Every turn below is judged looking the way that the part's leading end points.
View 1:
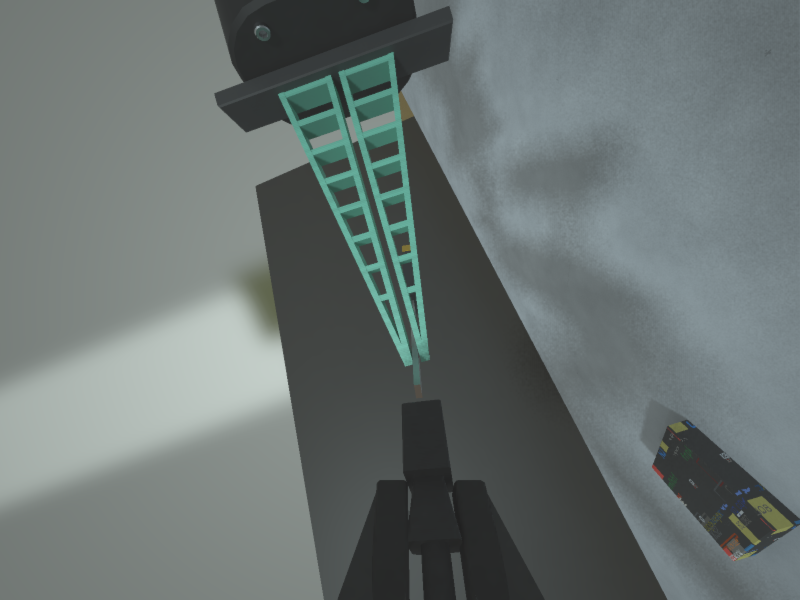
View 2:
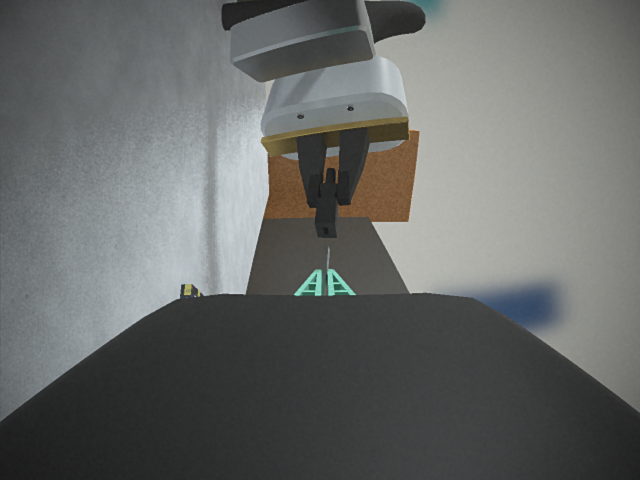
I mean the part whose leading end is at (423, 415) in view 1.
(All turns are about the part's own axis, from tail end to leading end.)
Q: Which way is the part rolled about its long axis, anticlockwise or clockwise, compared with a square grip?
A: anticlockwise

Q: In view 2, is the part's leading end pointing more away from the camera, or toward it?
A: toward

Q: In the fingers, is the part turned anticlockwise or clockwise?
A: anticlockwise
